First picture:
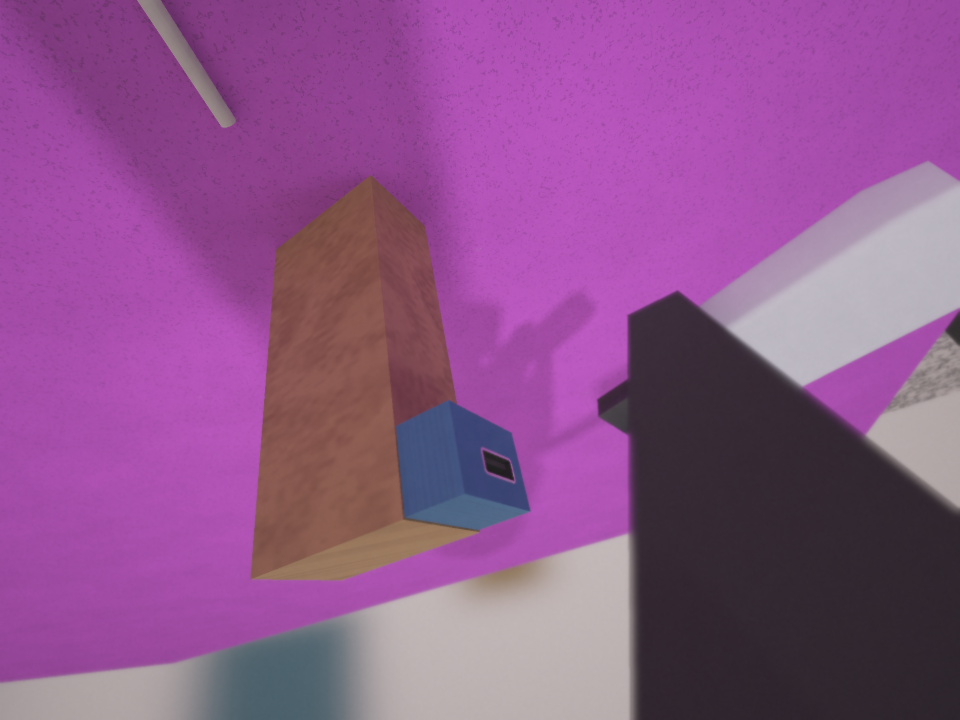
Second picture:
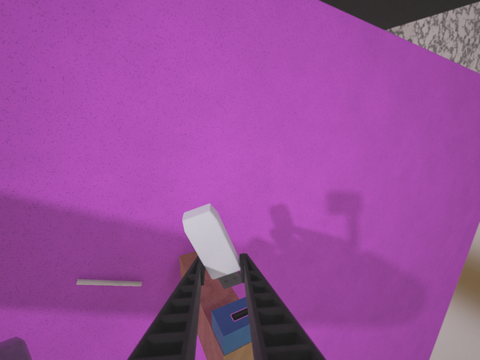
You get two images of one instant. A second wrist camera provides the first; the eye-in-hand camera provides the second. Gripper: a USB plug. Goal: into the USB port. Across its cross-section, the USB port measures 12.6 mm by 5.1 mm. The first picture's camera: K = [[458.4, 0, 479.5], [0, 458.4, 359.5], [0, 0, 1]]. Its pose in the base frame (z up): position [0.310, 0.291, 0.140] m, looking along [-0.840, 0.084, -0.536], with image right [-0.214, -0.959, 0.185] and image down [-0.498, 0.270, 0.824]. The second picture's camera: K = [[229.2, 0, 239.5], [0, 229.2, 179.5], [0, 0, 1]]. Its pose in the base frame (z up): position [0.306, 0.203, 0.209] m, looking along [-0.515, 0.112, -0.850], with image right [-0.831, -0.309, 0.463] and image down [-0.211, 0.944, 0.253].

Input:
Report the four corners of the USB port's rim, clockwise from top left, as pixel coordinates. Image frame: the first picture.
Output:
[481, 449], [509, 461], [514, 481], [486, 471]
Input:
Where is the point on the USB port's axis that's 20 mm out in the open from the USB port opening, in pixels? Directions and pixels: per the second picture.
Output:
[241, 288]
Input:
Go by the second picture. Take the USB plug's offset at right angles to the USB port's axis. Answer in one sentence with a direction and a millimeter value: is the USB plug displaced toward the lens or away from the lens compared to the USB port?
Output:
It is displaced 6.8 mm toward the lens.
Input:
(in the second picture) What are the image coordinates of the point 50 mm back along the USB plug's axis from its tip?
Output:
[199, 217]
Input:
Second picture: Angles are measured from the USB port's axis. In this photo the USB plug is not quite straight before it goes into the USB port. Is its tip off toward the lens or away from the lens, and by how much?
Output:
Away from the lens, 10°
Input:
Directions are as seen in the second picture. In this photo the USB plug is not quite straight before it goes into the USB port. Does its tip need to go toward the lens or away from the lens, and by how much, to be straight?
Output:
Toward the lens, 10°
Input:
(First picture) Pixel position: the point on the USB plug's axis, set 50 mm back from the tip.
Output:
[939, 231]
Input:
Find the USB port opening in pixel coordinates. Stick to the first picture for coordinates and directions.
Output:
[498, 465]
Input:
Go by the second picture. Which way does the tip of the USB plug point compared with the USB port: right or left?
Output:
Right
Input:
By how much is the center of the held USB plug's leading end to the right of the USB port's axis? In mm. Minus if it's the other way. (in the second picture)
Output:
-4.7
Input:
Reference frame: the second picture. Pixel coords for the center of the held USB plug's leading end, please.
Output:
[233, 283]
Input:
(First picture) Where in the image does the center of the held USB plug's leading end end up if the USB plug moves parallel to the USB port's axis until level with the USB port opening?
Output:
[485, 476]
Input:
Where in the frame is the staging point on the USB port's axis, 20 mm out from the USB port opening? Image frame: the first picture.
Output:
[578, 433]
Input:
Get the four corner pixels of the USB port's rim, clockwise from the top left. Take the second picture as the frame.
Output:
[230, 314], [247, 307], [251, 313], [234, 320]
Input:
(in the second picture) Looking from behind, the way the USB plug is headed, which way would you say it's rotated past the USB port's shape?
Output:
Clockwise.
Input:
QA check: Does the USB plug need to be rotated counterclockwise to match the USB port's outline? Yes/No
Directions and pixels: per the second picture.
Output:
Yes
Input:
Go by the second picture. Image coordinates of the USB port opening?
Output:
[241, 314]
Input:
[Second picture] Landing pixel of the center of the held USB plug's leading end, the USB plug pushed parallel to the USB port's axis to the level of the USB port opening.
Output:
[233, 323]
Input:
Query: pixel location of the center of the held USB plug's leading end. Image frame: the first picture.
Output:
[620, 422]
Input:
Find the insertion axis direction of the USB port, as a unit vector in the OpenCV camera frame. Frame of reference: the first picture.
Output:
[-0.82, 0.43, 0.37]
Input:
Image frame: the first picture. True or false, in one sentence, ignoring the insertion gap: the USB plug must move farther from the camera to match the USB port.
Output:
True, it must move farther from the camera.
